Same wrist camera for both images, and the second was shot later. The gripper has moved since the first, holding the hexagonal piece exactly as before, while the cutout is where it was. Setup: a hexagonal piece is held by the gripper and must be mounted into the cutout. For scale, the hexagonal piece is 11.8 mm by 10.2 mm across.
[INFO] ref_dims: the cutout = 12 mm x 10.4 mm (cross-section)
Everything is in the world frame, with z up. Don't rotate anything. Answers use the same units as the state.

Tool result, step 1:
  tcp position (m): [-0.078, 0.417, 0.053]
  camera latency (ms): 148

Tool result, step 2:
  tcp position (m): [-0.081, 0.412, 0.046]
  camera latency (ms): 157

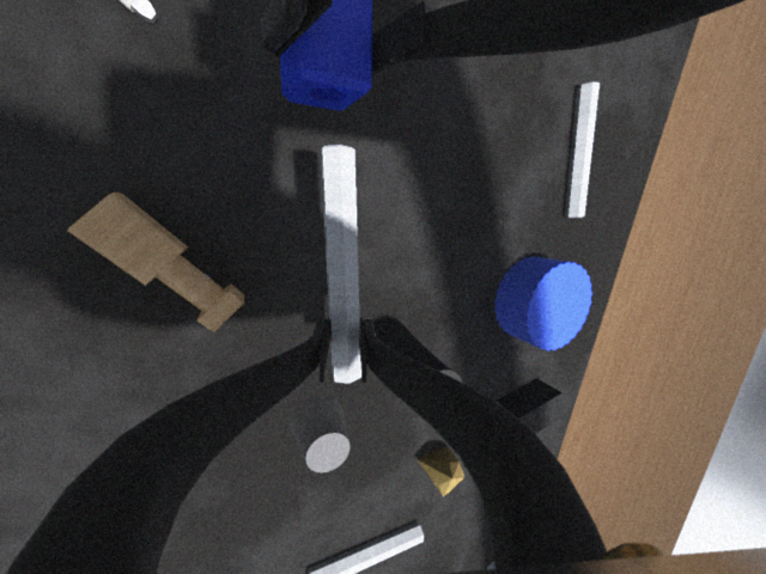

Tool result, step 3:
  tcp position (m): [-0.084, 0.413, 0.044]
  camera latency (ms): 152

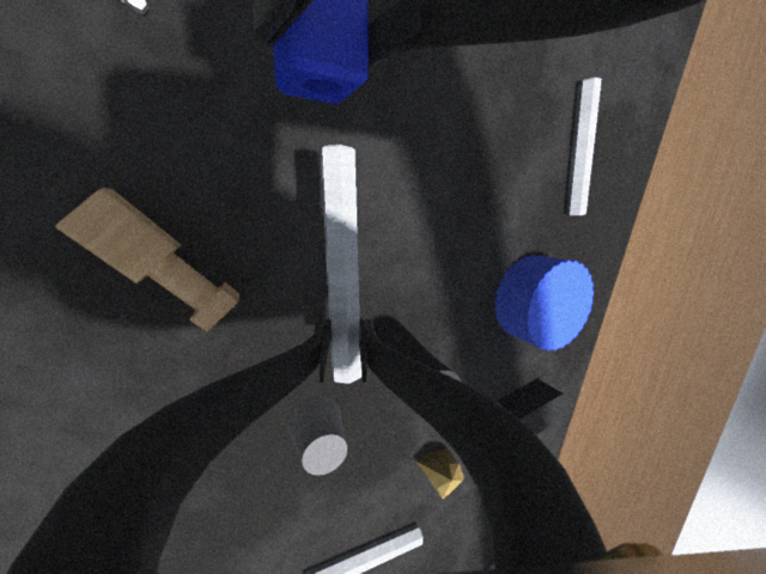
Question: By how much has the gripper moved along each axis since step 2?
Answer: [-0.003, 0.001, -0.002]
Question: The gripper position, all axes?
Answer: [-0.084, 0.413, 0.044]
